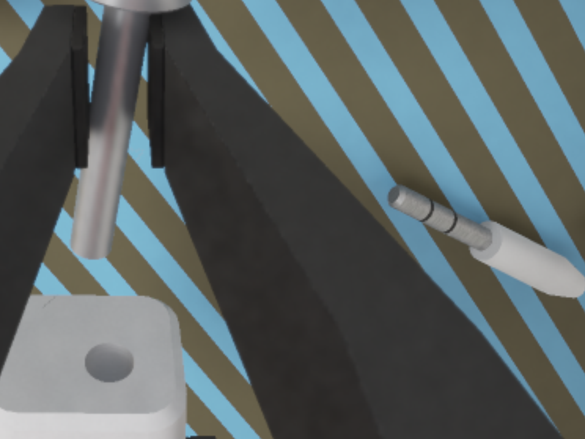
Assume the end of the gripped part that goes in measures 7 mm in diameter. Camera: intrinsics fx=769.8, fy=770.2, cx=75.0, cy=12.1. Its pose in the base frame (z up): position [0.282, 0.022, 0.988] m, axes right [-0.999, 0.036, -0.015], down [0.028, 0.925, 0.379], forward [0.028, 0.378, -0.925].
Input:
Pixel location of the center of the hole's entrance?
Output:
(109, 361)
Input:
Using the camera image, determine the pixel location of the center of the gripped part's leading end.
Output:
(90, 245)
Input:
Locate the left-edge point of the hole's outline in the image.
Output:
(84, 362)
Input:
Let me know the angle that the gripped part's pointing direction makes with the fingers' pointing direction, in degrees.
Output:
89.4°
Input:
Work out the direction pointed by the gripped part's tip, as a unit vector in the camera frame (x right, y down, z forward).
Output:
[-0.12, 0.91, 0.40]
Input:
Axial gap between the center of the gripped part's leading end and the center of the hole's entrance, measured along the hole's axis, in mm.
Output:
21 mm
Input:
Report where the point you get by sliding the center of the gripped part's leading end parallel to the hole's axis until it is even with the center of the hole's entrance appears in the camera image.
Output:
(94, 342)
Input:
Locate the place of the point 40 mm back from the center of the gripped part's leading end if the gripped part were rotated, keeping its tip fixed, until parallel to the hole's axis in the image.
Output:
(82, 25)
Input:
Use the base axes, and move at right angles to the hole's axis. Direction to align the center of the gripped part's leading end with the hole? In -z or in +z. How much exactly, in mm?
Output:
+z, 4 mm
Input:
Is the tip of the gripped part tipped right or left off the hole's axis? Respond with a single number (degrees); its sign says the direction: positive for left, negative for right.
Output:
8.8
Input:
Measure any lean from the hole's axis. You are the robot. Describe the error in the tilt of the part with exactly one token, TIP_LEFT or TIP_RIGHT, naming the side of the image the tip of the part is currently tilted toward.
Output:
TIP_LEFT
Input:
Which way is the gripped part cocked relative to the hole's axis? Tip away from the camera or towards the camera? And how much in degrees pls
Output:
Away, 0.9°
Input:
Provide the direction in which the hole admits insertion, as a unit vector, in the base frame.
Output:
[0.00, 1.00, 0.00]
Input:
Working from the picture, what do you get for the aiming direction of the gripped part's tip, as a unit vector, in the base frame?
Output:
[0.15, 0.99, -0.02]
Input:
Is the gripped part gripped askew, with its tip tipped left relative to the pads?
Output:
Yes
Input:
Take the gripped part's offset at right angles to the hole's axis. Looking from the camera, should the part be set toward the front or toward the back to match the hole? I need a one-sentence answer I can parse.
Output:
It should be set toward the front.
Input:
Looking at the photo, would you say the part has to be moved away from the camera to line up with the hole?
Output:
No
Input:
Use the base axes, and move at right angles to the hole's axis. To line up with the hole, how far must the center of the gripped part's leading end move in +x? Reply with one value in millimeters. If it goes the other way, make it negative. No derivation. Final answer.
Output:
-3
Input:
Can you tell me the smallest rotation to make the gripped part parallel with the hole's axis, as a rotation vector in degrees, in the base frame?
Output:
[1, 0, 9]
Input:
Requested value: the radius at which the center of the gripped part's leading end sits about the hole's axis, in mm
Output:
5 mm
